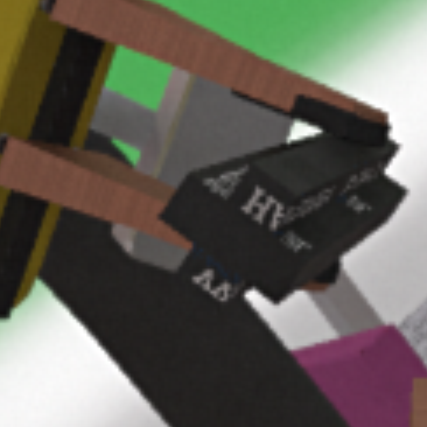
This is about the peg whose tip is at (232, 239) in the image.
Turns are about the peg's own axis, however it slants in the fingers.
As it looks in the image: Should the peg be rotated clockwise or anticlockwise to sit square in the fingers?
Anticlockwise
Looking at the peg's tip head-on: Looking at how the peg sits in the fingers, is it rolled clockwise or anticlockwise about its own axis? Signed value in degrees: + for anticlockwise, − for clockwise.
-16
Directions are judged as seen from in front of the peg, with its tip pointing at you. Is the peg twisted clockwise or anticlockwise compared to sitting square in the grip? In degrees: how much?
Clockwise, 16 degrees
